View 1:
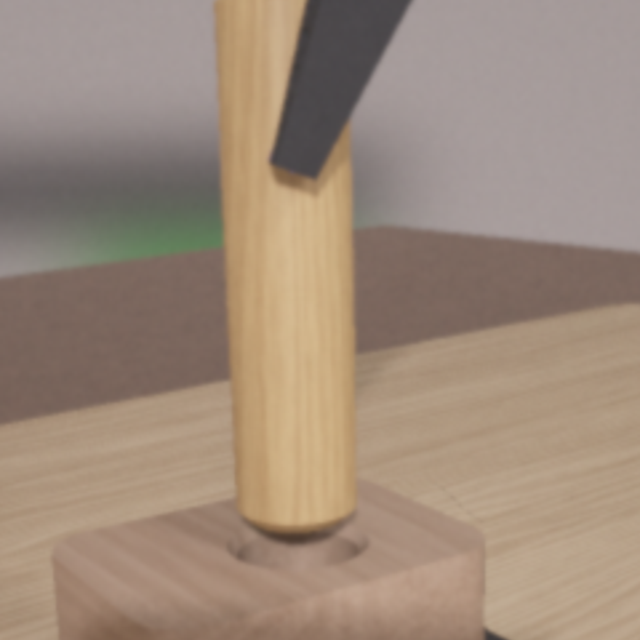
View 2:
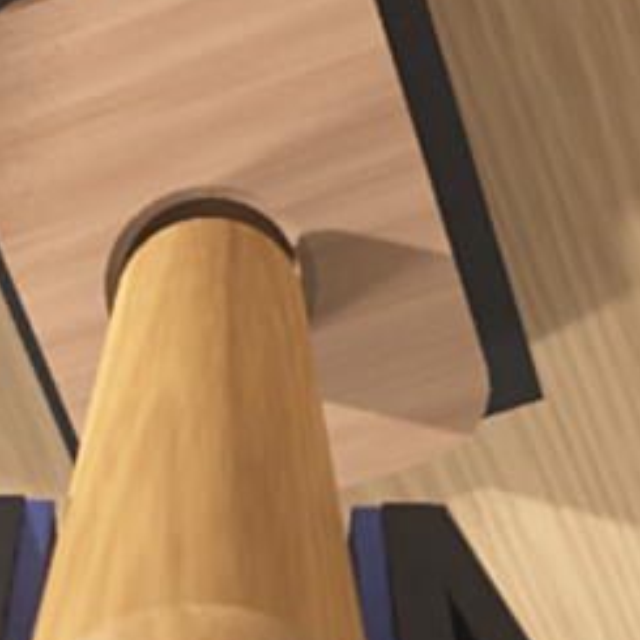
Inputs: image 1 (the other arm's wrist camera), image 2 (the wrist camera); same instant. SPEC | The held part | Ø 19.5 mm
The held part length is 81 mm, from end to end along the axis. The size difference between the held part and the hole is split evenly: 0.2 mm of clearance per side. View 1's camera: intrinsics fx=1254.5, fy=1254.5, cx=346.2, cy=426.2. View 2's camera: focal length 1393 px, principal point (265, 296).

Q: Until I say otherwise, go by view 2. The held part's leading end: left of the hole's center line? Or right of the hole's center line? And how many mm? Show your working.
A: Tip at (210, 302), hole at (210, 288)
Gap along the axis ≈ 4.7 mm
Pushed straight in, it lands at (210, 288)
Its miss has a component of 0.0 px left
Scale that way ≈ 9.18 px/mm
Offset = 0.0 / 9.18 = 0.0 mm
So: 0.0 mm
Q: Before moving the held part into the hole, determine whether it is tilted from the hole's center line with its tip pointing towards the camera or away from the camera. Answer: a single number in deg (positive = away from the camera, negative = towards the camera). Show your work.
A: If it were straight, the held part would be seen about 18° from end-on
It's seen about 18° from end-on
Its back end leans 18 - 18 = 0°
So: 0
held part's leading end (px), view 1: (297, 515)
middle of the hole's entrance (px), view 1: (298, 542)
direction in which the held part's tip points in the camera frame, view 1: [0.02, 0.96, 0.28]
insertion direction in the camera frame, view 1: [0.02, 0.96, 0.27]
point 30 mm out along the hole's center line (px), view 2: (208, 389)
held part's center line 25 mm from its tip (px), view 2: (208, 388)
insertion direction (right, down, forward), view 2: [-0.03, -0.30, 0.95]
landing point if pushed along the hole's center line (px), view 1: (298, 542)
